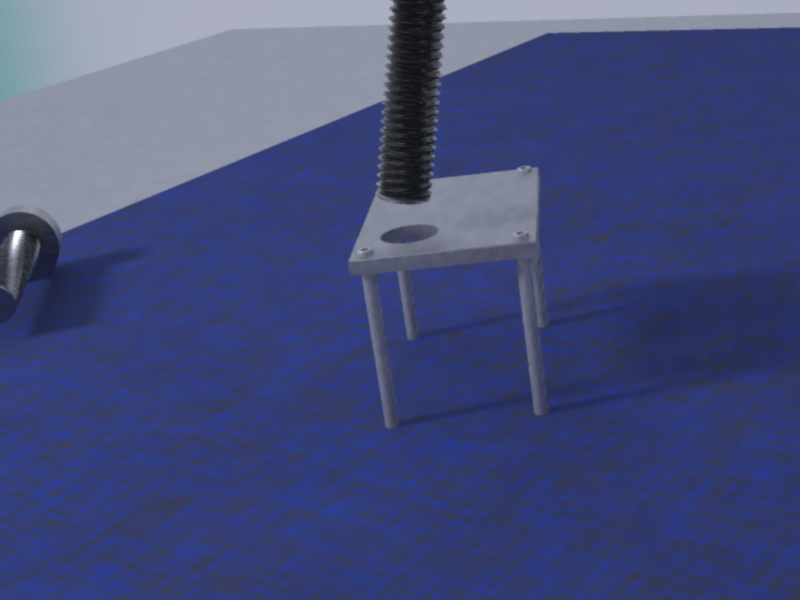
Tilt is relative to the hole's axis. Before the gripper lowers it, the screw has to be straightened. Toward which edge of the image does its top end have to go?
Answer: Left
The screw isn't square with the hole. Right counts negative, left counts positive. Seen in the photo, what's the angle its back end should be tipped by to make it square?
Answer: 12°
